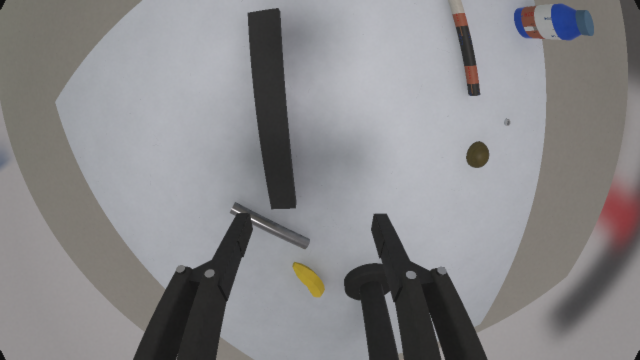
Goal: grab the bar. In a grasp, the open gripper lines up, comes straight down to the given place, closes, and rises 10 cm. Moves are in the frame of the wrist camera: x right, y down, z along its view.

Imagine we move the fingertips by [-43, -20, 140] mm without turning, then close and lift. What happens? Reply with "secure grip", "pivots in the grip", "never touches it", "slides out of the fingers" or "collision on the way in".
secure grip
